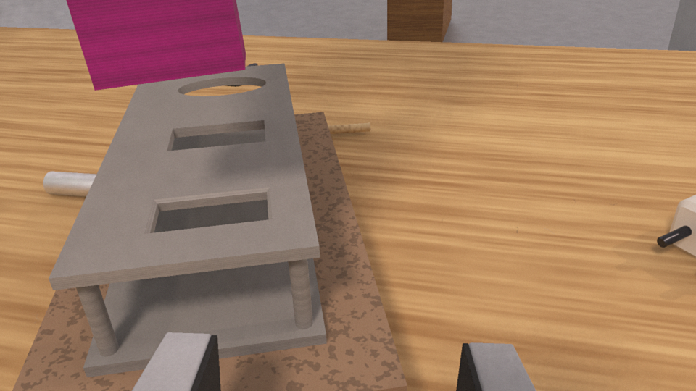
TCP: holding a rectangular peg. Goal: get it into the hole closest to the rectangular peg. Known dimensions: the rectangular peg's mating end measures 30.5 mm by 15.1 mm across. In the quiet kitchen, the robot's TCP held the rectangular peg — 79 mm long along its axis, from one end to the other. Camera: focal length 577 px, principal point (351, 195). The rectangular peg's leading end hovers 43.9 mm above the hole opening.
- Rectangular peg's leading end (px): (175, 70)
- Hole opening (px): (210, 209)
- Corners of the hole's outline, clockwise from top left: (156, 200), (266, 188), (268, 217), (148, 231)
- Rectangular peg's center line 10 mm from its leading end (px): (163, 23)
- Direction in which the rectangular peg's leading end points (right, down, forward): [0.10, 0.88, 0.47]
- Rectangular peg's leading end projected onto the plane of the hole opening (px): (207, 236)
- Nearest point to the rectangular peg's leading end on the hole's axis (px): (181, 52)
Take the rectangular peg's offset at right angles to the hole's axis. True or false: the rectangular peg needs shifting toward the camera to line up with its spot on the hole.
False
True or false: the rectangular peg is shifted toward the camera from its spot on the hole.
True
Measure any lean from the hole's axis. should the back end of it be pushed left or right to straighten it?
right
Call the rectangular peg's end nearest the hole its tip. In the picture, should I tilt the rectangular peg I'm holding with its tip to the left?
Yes
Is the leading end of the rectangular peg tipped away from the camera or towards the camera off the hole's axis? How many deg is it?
4 deg towards
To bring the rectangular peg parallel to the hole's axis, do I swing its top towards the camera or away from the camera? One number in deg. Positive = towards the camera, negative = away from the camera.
4
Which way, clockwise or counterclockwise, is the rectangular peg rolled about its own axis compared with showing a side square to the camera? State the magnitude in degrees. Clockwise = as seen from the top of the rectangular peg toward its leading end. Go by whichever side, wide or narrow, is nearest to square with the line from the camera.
10 deg clockwise
